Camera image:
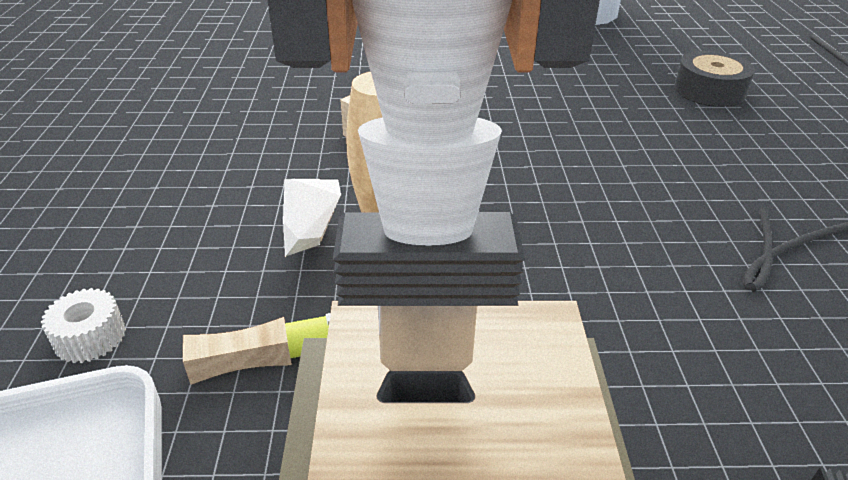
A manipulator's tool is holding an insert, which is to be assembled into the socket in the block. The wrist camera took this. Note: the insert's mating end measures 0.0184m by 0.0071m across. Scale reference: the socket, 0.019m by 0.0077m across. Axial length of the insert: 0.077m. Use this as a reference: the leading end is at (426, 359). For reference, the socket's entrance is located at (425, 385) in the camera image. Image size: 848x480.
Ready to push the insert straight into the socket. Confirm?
Yes. It's lined up and straight, so guide it straight in.
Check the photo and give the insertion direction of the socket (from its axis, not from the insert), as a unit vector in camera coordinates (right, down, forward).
[0.00, 0.78, 0.62]
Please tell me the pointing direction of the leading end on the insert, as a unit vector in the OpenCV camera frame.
[0.00, 0.78, 0.62]
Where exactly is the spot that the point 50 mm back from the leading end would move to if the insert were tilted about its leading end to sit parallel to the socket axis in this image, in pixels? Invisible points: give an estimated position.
(430, 148)
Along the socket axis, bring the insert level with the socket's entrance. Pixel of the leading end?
(425, 385)
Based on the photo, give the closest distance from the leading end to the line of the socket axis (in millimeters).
0.0 mm
